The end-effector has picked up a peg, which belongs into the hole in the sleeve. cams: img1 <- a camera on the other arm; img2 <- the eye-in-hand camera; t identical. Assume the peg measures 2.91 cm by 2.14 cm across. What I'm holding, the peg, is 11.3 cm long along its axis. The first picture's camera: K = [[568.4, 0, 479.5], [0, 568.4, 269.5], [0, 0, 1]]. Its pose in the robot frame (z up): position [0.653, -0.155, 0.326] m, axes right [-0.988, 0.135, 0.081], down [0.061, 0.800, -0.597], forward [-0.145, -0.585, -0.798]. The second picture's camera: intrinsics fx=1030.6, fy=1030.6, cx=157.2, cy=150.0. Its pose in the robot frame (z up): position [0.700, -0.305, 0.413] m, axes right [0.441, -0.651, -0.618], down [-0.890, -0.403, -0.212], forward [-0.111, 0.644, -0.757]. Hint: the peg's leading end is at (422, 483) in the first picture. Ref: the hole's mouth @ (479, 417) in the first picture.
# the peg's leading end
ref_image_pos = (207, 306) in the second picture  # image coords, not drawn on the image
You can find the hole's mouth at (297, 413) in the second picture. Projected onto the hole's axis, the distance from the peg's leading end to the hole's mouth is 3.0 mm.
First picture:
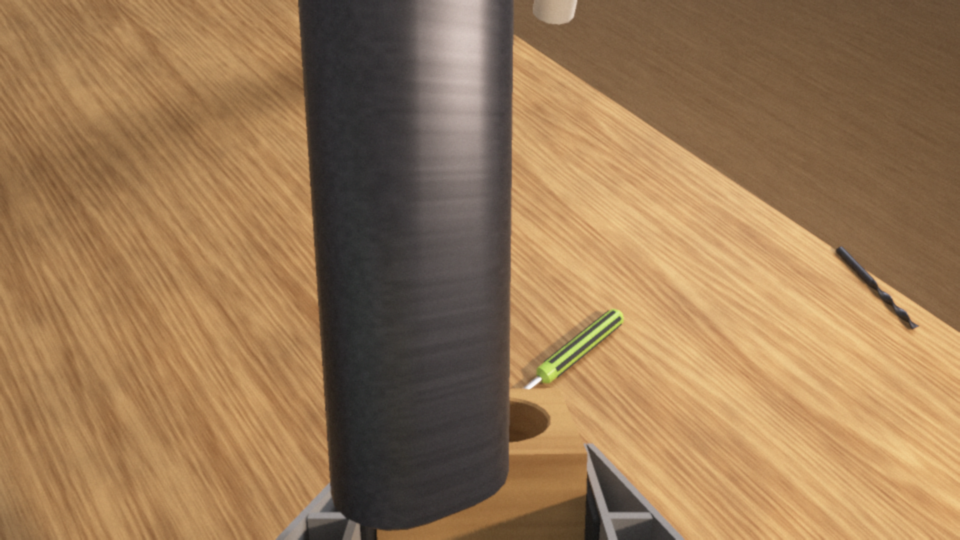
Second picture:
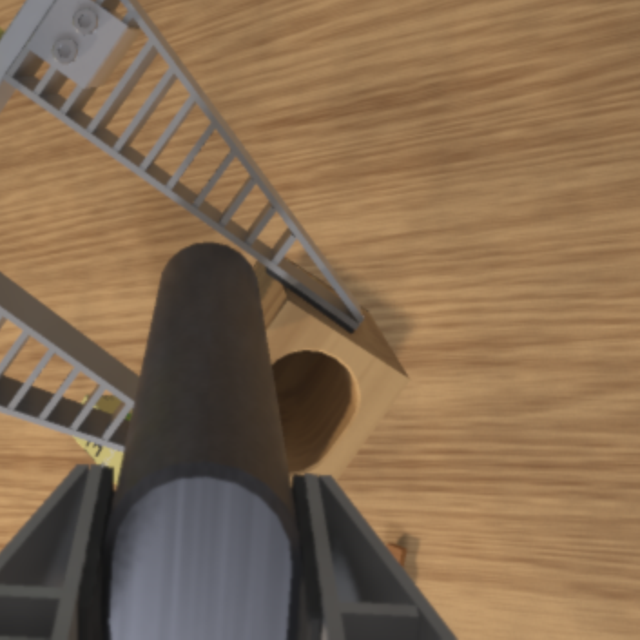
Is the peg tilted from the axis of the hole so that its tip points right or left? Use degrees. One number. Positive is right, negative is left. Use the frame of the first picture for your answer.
0.0
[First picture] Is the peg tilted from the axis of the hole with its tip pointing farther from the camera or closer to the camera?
Farther
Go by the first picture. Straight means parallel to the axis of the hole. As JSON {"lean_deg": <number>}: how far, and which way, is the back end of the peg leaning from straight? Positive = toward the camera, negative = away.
{"lean_deg": 2.6}
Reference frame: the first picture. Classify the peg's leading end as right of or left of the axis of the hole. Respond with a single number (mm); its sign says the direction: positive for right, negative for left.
-10.6
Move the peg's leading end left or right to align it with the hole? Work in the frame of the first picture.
Right
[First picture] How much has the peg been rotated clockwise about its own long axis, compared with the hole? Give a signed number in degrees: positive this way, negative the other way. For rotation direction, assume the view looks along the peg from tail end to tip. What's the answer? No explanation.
-30.5
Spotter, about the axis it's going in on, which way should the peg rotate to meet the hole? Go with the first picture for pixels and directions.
Clockwise
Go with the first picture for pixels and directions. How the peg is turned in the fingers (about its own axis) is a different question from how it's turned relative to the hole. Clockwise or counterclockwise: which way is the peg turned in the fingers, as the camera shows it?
clockwise
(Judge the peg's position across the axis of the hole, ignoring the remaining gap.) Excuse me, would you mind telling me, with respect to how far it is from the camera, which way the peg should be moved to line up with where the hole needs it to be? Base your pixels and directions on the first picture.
Farther from the camera
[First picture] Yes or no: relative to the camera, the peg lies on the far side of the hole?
No
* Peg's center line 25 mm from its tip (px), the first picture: (418, 336)
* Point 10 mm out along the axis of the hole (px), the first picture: (478, 373)
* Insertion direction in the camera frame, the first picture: [0.00, 0.98, 0.17]
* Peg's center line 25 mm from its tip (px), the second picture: (206, 342)
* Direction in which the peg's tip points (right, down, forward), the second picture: [0.06, -0.12, 0.99]
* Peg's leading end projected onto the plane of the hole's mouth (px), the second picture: (207, 302)
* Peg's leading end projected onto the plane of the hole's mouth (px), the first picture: (423, 499)
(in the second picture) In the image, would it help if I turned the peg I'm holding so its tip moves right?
No
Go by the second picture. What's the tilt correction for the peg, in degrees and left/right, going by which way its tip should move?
1.9° left
